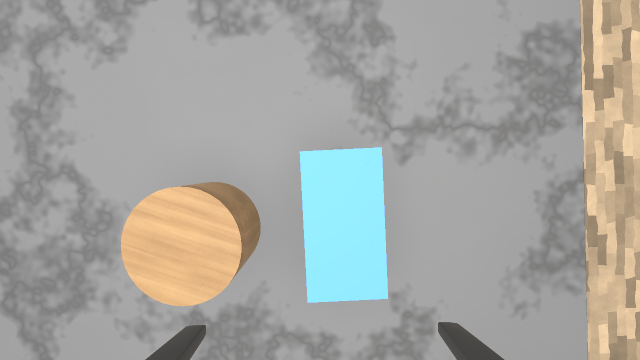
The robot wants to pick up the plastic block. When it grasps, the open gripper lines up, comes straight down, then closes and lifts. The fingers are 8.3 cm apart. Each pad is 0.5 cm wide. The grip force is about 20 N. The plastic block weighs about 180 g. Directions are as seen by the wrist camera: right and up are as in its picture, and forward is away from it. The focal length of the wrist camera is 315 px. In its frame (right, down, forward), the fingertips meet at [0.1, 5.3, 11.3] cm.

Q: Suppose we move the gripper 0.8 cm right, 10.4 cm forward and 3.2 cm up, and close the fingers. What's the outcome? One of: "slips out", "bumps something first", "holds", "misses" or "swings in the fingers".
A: holds
